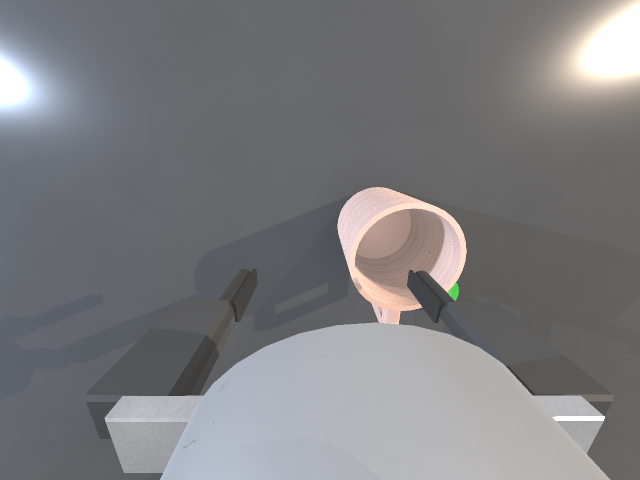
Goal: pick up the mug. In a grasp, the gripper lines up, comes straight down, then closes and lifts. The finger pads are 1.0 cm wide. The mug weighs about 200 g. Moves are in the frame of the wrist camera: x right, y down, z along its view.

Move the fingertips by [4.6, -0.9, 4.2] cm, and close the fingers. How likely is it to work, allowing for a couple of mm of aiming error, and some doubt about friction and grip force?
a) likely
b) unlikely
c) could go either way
a

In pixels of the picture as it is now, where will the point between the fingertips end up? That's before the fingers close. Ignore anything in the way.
[392, 255]

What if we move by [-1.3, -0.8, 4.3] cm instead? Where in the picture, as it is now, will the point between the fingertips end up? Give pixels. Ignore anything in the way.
[312, 256]

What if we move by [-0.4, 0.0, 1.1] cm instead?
[325, 274]

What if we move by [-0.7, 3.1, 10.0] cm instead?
[320, 293]

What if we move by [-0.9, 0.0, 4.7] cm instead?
[317, 268]
